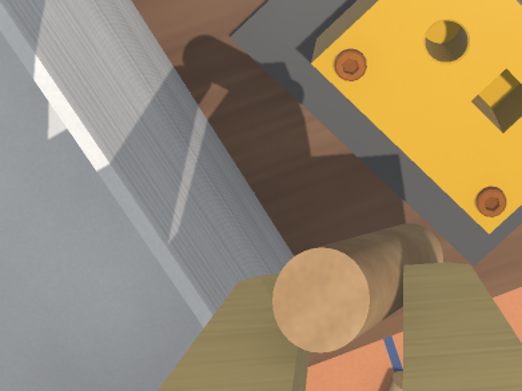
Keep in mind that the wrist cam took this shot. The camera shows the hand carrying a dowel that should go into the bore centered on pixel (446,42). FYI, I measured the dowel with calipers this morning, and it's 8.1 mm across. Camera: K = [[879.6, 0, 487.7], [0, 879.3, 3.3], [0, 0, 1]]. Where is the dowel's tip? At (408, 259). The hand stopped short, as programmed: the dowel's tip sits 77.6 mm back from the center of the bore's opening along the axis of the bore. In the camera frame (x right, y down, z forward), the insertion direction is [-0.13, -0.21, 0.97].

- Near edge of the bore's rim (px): (442, 21)
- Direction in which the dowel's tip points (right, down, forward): [0.13, 0.18, 0.97]
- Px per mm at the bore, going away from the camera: 4.8
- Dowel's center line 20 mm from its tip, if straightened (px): (418, 363)
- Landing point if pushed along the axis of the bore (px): (391, 70)
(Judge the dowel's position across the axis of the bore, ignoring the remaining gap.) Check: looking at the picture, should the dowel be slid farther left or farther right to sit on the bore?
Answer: Farther right
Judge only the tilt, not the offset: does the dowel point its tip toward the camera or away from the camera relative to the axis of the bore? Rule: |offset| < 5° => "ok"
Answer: Away
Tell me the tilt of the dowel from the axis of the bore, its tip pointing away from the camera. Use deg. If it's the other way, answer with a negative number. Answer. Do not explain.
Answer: 25
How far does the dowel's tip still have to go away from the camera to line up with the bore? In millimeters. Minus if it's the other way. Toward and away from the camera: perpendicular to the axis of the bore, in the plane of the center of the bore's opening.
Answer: -3.4
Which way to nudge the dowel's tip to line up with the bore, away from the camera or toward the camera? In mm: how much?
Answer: 3.4 mm toward
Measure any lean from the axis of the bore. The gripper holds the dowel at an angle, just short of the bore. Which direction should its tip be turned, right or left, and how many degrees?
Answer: Left, 10 degrees
